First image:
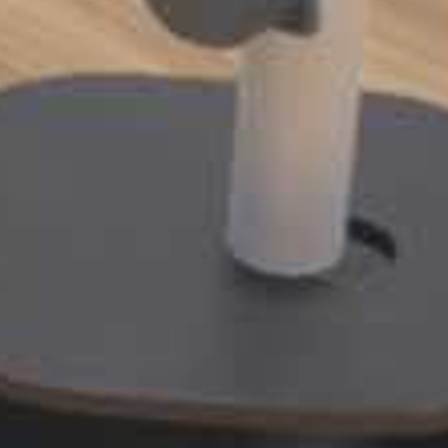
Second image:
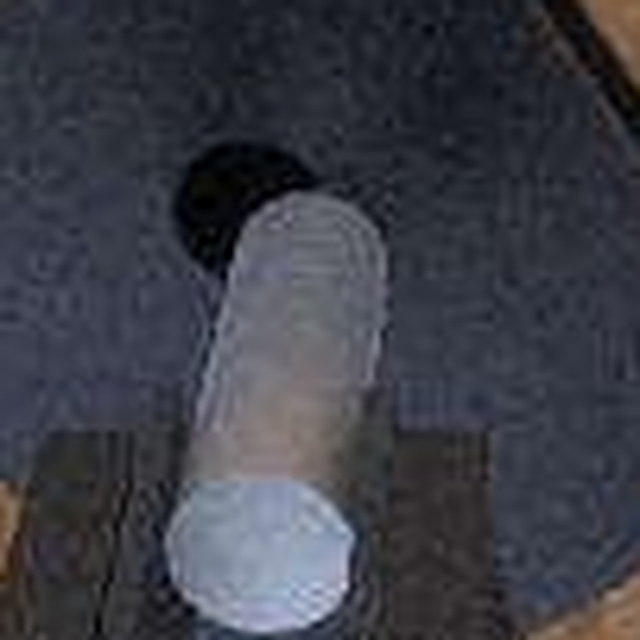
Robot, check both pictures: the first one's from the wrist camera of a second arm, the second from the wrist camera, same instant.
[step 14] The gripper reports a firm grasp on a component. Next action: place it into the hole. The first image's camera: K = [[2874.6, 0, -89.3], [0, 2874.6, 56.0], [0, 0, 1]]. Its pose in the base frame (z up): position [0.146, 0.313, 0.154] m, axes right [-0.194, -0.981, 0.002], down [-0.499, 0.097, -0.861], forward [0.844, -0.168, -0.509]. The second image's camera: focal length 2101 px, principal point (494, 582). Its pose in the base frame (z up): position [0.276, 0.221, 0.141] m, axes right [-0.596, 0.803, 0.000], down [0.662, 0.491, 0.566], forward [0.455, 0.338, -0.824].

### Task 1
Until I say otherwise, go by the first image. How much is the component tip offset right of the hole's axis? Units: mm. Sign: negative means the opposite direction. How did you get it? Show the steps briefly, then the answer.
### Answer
Tip at (285, 242), hole at (337, 247)
Gap along the axis ≈ 1.1 mm
Pushed straight in, it lands at (284, 254)
Its miss has a component of 52.5 px left
Scale that way ≈ 12.47 px/mm
Offset = 52.5 / 12.47 = 4.2 mm
Final answer: -4.2
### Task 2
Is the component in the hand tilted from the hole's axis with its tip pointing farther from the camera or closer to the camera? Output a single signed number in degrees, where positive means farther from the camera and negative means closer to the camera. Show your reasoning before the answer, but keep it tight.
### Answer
Tip at (285, 242)
10 mm back along its center line: (294, 137)
If it were straight, that would be at (294, 137)
The difference has a component of 0.3 px farther from the camera
At about 6.69 px/mm, that's 0.3 / 6.69 = 0.0 mm
Its back end leans asin(0.0 / 10) = 0° that way
Final answer: 0
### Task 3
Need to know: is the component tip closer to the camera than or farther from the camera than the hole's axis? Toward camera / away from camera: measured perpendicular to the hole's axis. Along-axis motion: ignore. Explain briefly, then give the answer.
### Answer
The first image: tip at (285, 242), hole at (337, 247)
The second image: tip at (312, 262), hole at (250, 215)
Let g be the gap along the axis, d the offset away from the first image's camera, and s the offset to the right in the first image
s ≈ -4.2 mm
In the first image it looks -0.1 mm out along the axis: 0.83 g + 0.56 d + 0.01 s = -0.1
In the second image it looks 4.3 mm across the axis (right is positive): -0.67 d - 0.74 s = 4.3
Solving: g = 1.1 mm, d = -1.8 mm
Final answer: closer
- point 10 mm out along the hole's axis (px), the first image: (347, 143)
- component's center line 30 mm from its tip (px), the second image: (265, 529)
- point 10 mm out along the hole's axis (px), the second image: (233, 289)
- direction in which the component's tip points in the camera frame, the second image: [0.01, -0.57, 0.82]
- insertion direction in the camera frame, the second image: [0.00, -0.57, 0.82]
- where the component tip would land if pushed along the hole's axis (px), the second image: (313, 254)
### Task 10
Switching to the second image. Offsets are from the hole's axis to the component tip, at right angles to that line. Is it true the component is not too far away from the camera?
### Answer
No
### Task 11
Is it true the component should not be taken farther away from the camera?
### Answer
Yes
